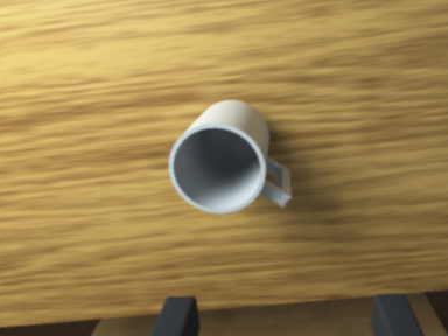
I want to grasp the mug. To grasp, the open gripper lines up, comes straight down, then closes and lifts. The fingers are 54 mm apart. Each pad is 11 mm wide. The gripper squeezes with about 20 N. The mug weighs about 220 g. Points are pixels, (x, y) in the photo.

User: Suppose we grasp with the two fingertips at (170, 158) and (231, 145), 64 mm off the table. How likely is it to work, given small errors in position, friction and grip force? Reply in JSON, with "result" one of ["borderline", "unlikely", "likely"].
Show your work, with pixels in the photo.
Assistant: Way in: clear.
The fingers overlap it by 33 mm from their tips.
Width at the pads: 8 mm
Once gripped, the pads press on it head-on.
Weight: about 220 g
Center of mass: (233, 152), 41 mm horizontally from the middle of where it's gripped
The pads can hold that.
Answer: {"result": "likely"}
